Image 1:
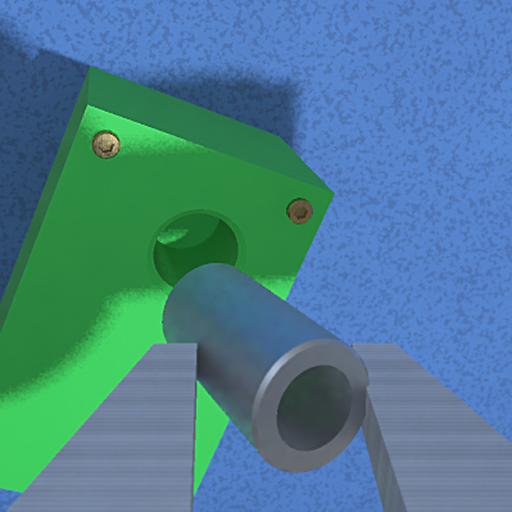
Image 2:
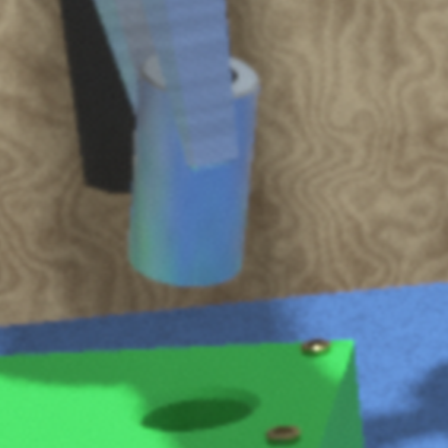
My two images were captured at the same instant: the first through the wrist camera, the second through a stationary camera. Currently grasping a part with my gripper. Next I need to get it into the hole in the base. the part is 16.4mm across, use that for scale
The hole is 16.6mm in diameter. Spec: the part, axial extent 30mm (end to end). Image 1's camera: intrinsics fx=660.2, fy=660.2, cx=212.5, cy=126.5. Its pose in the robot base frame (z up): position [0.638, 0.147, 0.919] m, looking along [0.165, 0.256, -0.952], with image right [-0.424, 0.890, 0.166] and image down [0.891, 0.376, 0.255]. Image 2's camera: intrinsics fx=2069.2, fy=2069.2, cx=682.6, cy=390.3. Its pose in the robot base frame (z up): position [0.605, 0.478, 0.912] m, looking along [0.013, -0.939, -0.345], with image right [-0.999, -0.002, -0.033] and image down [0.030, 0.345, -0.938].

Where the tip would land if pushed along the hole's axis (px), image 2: (202, 404)
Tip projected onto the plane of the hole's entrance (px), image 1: (191, 250)
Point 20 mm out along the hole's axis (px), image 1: (214, 310)
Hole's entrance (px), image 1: (197, 256)
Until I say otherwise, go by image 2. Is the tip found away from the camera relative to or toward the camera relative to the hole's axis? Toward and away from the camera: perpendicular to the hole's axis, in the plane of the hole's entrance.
Away
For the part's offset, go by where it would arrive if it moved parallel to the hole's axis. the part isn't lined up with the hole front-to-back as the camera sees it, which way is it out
back, away from the camera
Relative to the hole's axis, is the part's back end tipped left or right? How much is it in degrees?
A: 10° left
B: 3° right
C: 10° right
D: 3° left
C
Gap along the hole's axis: 23.0 mm
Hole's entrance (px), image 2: (195, 408)
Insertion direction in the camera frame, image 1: [-0.17, -0.26, 0.95]
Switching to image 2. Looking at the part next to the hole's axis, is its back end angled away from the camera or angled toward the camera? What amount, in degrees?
Toward, 13°
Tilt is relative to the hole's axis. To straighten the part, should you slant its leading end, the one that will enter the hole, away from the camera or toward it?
toward
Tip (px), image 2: (185, 258)
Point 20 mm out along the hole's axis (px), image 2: (180, 281)
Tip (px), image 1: (211, 313)
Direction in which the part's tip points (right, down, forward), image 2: [-0.19, 0.85, 0.50]
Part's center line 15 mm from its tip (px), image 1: (255, 354)
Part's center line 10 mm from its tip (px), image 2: (190, 198)
